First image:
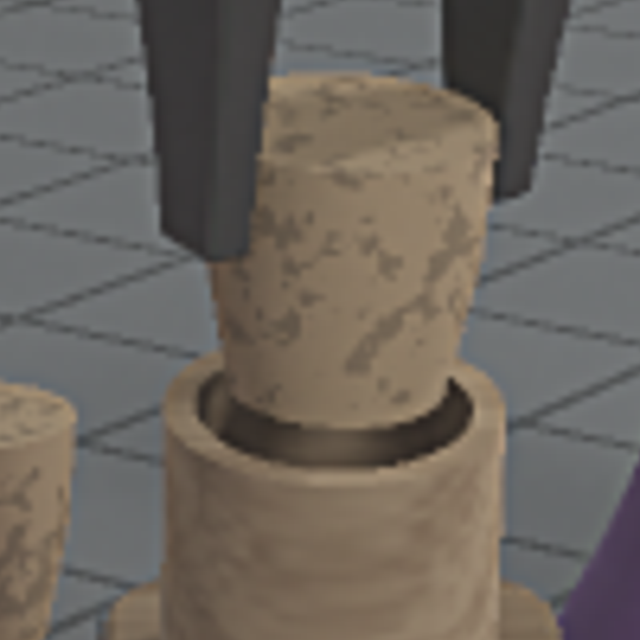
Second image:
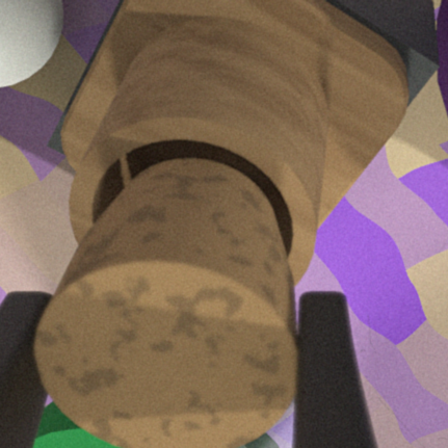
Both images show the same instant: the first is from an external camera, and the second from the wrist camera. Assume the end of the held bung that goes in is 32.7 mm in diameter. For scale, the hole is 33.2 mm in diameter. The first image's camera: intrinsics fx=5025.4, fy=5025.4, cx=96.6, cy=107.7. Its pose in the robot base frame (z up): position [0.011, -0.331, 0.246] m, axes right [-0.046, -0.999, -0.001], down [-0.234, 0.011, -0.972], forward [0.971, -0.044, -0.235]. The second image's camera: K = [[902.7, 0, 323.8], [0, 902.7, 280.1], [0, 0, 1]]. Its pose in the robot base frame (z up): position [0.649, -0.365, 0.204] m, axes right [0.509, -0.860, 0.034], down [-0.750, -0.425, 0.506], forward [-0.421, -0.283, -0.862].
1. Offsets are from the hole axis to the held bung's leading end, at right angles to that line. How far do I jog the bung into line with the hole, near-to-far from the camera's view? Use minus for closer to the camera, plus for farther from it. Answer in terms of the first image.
-1.6 mm
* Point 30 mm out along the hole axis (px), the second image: (155, 353)
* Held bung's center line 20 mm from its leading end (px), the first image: (343, 227)
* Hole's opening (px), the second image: (192, 227)
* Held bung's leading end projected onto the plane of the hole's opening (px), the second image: (198, 221)
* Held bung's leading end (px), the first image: (335, 384)
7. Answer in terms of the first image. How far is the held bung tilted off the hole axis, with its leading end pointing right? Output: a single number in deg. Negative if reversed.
-1
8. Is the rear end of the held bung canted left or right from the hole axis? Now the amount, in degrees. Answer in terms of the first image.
1° right
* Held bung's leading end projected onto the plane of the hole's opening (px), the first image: (335, 400)
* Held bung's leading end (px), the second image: (196, 229)
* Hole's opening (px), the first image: (334, 406)
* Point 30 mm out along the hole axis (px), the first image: (339, 176)
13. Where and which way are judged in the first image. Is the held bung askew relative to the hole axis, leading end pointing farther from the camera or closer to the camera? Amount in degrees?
4° closer
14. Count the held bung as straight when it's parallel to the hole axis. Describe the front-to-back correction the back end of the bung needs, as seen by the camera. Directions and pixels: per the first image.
Leaning toward the camera
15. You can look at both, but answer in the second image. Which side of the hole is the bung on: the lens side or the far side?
the lens side
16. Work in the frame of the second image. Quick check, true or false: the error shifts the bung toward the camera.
True
